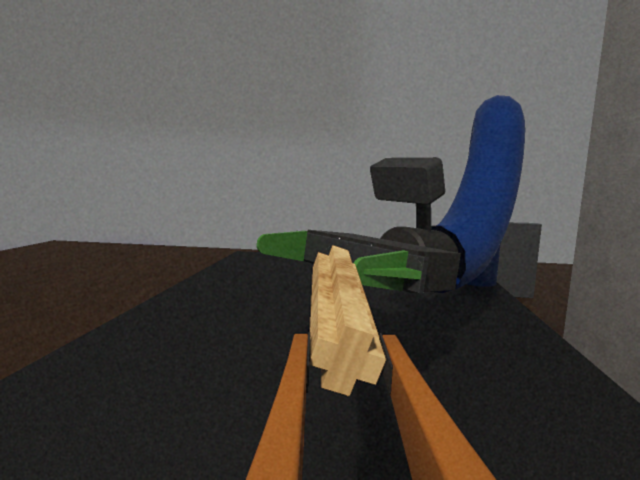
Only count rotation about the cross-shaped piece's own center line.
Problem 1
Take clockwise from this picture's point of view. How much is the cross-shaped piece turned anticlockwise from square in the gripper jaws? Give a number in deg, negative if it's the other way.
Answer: -18
